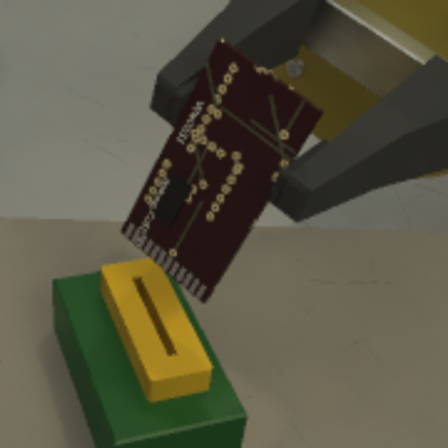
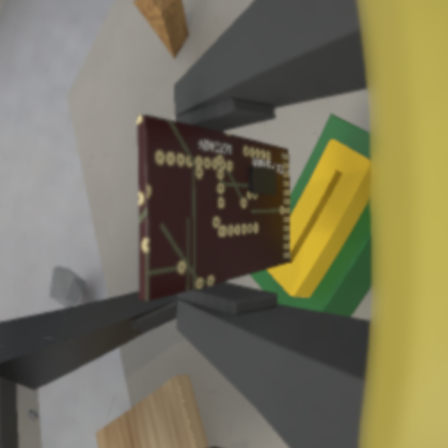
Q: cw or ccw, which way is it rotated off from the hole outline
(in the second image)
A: ccw

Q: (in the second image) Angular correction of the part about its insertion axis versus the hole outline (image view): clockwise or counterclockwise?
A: clockwise

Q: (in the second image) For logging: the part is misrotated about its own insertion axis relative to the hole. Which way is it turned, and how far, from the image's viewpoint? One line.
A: counterclockwise 31.5 degrees

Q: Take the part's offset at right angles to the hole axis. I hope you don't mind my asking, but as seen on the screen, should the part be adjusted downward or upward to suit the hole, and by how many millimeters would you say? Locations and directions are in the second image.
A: Downward, 0.7 mm

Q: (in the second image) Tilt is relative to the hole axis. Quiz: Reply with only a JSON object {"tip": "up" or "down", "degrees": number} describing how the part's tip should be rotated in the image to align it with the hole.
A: {"tip": "down", "degrees": 7.1}

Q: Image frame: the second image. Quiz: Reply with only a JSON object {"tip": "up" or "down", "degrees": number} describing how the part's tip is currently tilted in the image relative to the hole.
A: {"tip": "up", "degrees": 7.1}

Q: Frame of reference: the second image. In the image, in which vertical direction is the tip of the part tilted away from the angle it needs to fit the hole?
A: Up

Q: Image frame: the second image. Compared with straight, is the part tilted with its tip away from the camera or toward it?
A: It's tilted with its tip away from the camera.

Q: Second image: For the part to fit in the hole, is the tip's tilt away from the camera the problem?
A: Yes

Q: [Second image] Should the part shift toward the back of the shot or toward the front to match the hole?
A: Toward the back

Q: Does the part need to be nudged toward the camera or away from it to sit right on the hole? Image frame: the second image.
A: Away from it

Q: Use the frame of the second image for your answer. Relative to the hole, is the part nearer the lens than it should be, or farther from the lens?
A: Nearer
